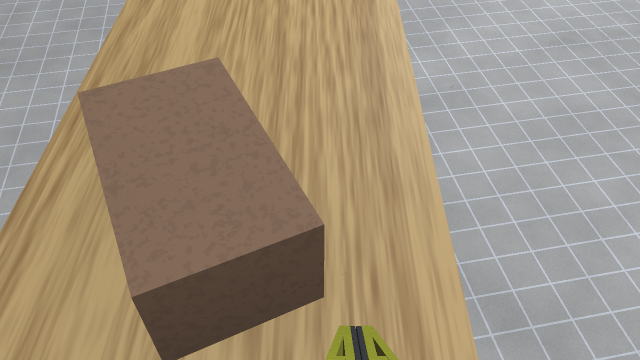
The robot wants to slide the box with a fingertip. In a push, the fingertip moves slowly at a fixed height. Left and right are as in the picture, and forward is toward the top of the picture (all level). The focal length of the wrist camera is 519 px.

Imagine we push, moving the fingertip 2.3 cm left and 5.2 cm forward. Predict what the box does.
It slides, and turns counterclockwise by about 10° (seen from above).
